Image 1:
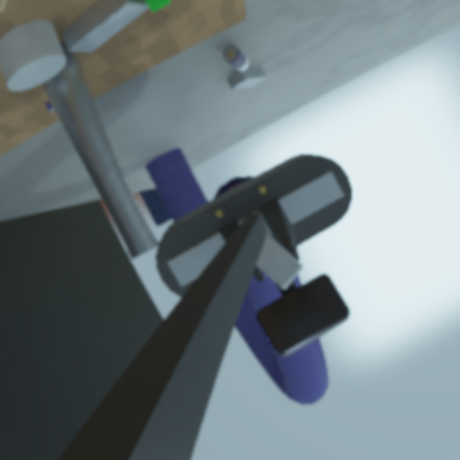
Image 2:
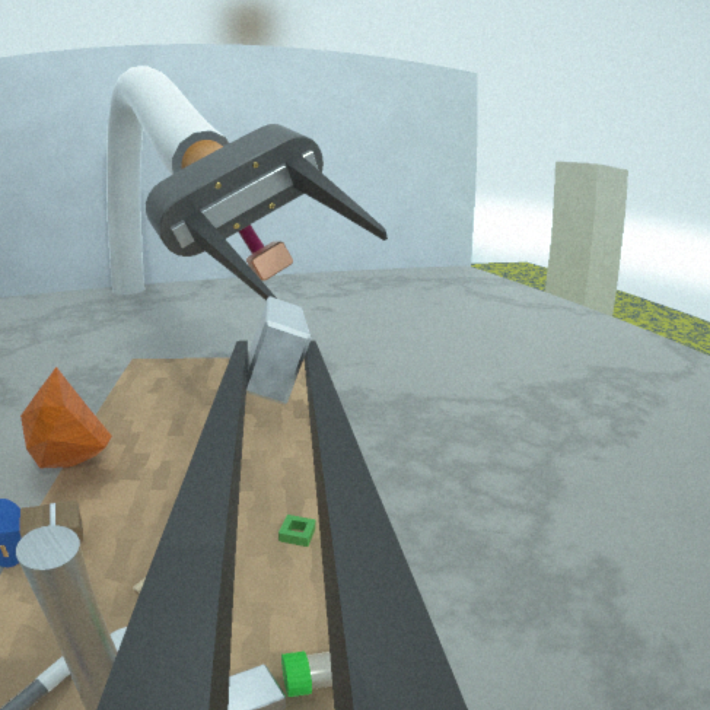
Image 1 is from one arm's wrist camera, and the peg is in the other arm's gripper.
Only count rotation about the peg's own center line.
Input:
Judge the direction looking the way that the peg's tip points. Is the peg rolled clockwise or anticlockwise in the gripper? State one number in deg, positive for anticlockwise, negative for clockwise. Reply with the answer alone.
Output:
-19.5
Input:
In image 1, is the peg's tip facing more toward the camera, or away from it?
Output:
toward
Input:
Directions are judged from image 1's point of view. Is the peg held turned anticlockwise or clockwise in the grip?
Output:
anticlockwise
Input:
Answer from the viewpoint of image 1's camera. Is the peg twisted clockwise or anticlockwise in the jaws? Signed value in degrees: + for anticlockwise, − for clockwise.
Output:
19.5
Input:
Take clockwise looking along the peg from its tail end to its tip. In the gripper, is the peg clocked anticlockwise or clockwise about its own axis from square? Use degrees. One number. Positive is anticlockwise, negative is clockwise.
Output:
-19.5
